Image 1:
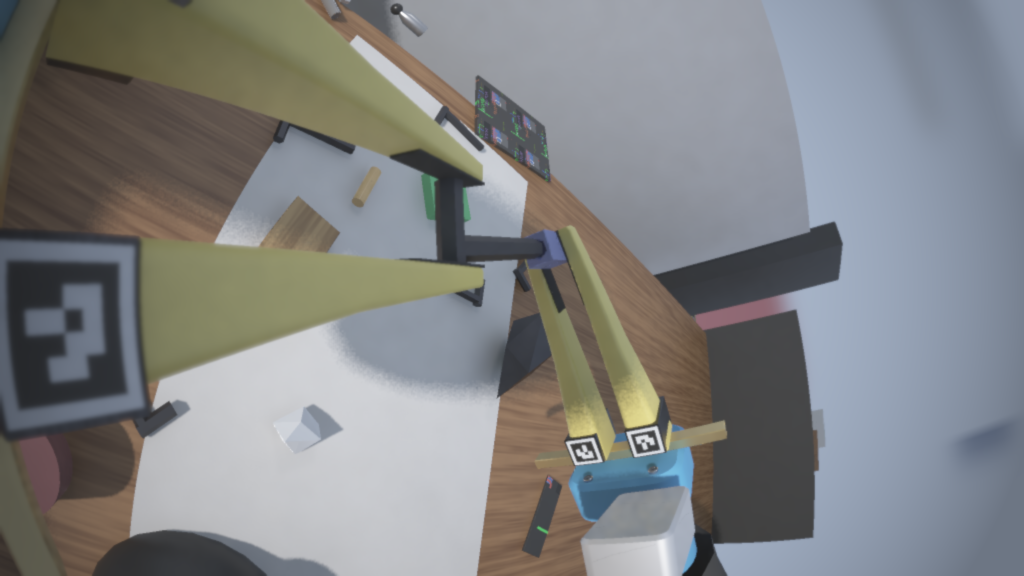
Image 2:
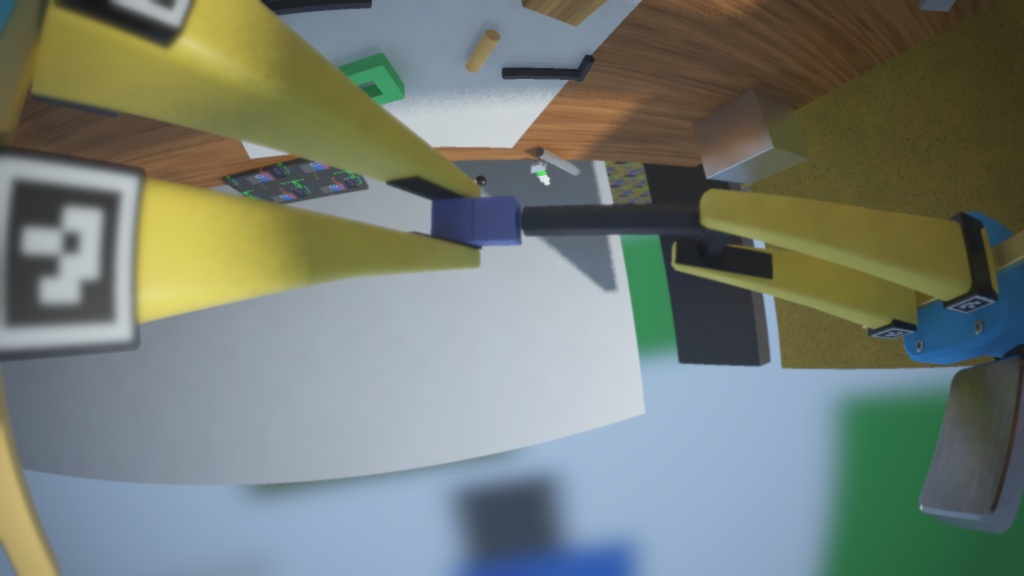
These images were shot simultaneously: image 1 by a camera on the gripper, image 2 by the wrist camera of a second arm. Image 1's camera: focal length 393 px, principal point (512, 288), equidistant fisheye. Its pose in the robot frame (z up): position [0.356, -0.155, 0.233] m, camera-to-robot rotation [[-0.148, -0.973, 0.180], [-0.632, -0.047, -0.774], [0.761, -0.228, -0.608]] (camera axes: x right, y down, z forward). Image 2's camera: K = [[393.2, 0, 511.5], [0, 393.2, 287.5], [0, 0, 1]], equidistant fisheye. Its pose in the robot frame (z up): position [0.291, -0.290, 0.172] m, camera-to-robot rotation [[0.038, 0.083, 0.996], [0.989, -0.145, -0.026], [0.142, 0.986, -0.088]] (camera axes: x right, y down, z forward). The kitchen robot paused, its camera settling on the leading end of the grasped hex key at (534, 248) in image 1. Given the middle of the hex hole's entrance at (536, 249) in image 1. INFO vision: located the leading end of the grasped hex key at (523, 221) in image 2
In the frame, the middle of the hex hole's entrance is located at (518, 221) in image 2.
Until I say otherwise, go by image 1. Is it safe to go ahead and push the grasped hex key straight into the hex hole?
No. Swing the grasped hex key's rear end 2° toward the top of the picture, pivoting on its tip. Turn it 17° counterclockwise, as seen from its rear end. Then slide it straight in.
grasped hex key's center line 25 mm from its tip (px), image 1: (505, 248)
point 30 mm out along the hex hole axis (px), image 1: (500, 246)
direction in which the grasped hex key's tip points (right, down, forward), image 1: [0.47, -0.09, 0.88]
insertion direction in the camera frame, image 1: [0.48, -0.05, 0.88]
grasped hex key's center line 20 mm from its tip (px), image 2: (594, 219)
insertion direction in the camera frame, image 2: [-0.98, 0.00, 0.17]
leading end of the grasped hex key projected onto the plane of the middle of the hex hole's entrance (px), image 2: (518, 221)
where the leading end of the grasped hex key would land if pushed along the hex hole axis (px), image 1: (536, 248)
